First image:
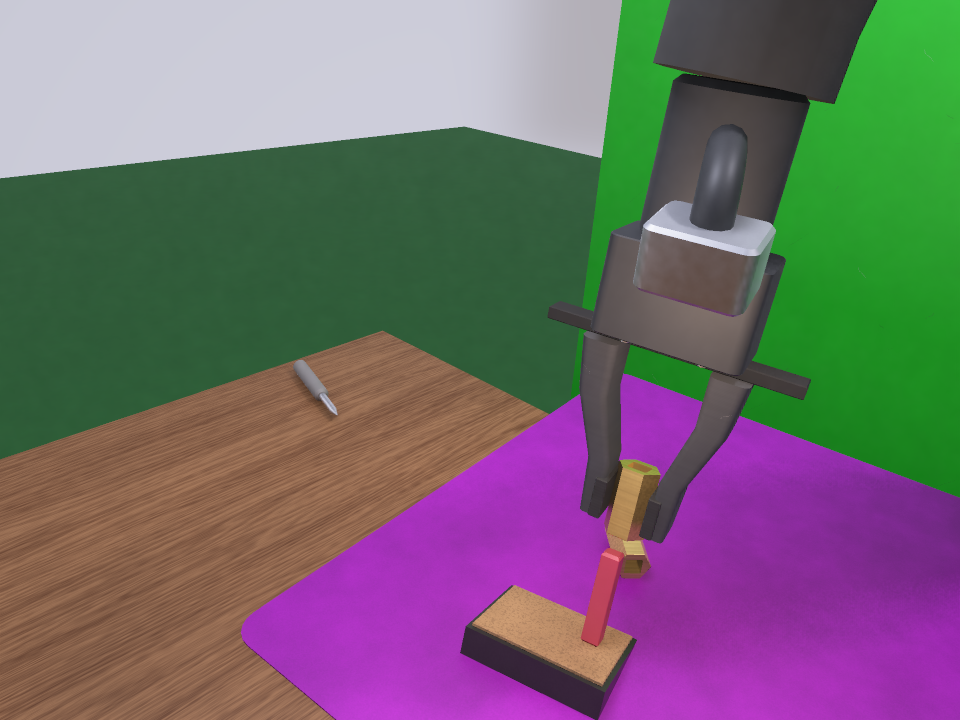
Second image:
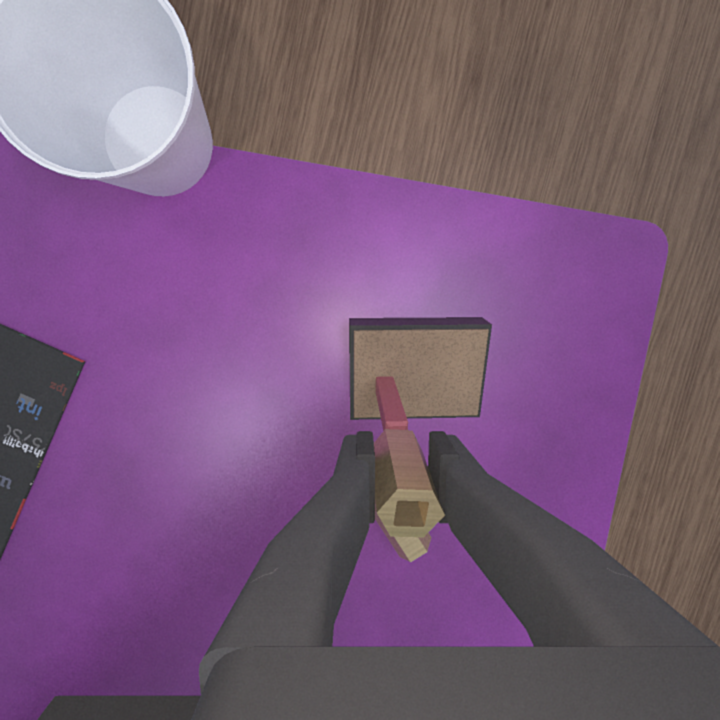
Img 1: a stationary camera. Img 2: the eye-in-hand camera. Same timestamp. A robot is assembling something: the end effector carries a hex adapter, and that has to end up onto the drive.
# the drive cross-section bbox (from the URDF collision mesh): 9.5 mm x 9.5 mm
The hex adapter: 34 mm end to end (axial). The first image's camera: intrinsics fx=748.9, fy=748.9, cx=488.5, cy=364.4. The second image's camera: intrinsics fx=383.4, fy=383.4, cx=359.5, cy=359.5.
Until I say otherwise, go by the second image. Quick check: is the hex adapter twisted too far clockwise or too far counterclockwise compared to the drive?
clockwise
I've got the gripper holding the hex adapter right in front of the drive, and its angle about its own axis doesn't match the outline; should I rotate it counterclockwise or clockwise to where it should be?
Rotate it 5° counterclockwise.
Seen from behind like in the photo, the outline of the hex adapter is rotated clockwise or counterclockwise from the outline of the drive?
clockwise
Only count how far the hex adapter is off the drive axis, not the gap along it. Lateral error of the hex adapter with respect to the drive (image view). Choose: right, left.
Left
